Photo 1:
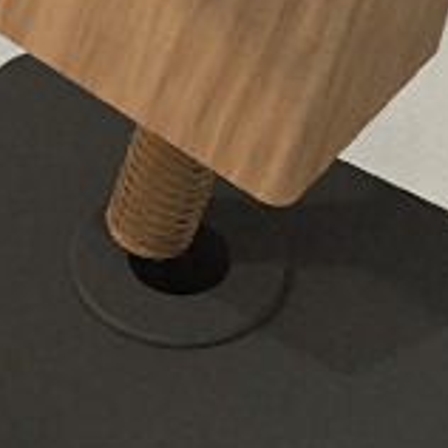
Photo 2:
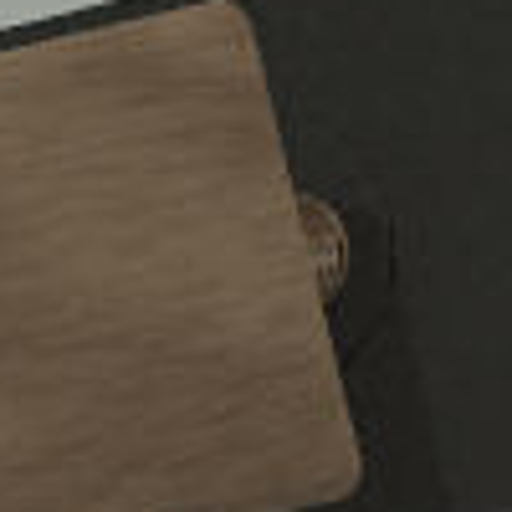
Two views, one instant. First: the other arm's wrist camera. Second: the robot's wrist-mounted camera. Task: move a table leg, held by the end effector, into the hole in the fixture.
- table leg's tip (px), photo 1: (148, 227)
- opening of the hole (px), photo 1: (180, 256)
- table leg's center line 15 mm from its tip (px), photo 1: (193, 105)
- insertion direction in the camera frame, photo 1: [-0.08, 0.74, 0.67]
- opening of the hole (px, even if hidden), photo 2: (251, 254)
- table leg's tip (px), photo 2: (298, 251)
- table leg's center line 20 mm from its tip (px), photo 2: (128, 288)
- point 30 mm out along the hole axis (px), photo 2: (33, 226)
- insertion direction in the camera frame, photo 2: [0.22, 0.00, 0.98]
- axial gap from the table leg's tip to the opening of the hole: 0.9 mm
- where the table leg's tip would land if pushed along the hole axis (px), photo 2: (304, 251)
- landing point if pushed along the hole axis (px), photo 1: (148, 234)
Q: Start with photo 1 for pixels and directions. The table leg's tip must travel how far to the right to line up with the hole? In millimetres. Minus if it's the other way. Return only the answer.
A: 2.9
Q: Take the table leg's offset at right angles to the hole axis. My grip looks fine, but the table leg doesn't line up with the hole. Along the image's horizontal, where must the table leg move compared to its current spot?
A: To the right of it.
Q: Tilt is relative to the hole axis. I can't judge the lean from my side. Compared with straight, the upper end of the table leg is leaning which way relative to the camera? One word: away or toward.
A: away
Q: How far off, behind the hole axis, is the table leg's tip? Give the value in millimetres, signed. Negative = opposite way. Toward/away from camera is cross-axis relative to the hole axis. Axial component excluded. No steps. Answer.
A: 2.3
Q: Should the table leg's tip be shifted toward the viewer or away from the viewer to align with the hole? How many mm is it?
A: toward, 2.3 mm
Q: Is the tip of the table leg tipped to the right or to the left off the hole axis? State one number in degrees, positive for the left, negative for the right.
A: 12
